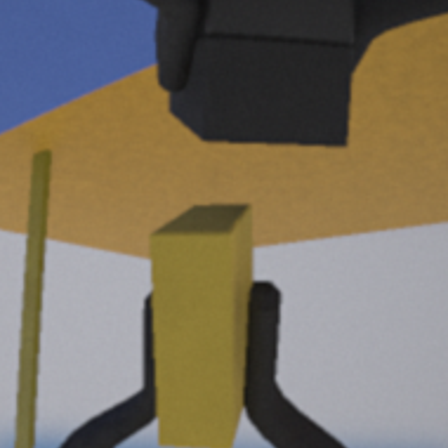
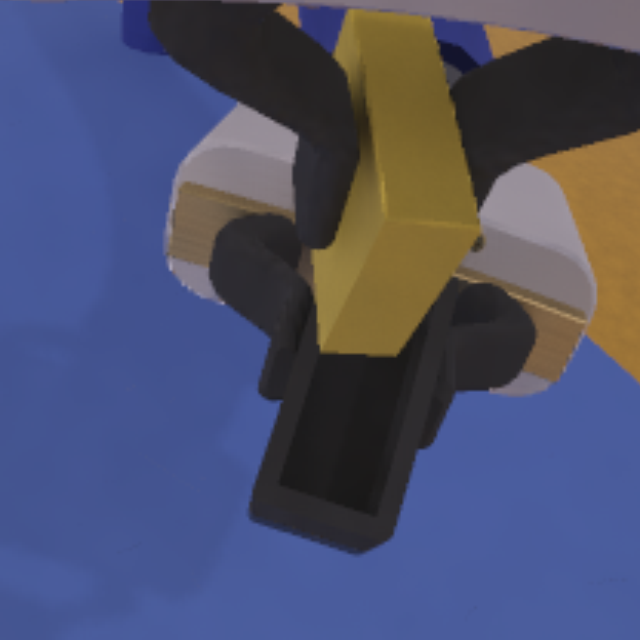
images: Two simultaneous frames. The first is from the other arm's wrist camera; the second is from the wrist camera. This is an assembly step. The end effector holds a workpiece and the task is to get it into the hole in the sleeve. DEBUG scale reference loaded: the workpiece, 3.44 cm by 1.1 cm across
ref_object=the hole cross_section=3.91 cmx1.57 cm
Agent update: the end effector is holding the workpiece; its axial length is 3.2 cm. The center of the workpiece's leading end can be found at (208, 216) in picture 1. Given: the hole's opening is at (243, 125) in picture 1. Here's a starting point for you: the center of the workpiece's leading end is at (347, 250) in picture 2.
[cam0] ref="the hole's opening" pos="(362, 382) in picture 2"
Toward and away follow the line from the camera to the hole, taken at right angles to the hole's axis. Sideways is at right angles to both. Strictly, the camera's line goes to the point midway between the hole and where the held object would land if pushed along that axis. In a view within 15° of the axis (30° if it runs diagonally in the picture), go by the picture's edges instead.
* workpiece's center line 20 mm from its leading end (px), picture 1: (212, 336)
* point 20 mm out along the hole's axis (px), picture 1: (237, 232)
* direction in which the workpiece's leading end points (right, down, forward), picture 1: [-0.07, -0.98, -0.18]
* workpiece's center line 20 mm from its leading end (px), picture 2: (384, 166)
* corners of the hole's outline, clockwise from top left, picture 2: (347, 259), (438, 289), (376, 517), (277, 484)
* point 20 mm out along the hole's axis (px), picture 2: (387, 338)
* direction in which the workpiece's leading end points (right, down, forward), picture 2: [-0.06, 0.31, 0.95]
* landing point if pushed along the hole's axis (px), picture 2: (335, 285)
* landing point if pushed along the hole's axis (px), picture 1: (212, 134)

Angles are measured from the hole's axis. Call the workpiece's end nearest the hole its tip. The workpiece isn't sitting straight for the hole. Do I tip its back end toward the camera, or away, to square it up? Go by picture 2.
Toward

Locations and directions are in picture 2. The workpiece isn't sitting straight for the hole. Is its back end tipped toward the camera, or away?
Away

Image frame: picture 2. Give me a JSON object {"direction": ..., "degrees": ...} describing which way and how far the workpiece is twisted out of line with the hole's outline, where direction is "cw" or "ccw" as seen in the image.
{"direction": "ccw", "degrees": 19}

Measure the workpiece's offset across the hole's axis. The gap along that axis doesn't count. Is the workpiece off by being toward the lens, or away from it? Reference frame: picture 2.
Away from the lens, 13.5 mm.

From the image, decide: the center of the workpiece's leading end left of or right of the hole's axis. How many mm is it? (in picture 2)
left, 9.9 mm
